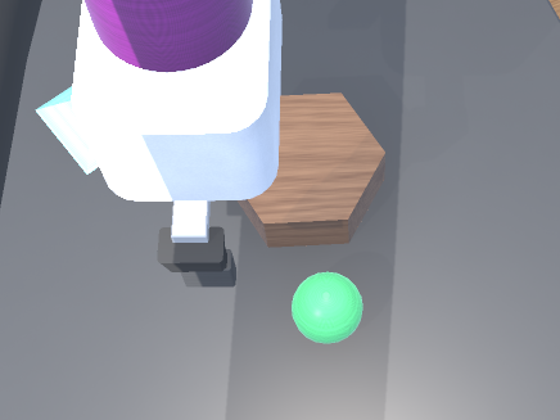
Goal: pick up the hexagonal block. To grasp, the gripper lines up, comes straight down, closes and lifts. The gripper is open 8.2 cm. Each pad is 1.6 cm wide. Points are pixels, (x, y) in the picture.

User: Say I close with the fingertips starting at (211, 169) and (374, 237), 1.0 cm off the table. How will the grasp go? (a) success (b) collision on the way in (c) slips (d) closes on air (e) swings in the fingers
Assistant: a
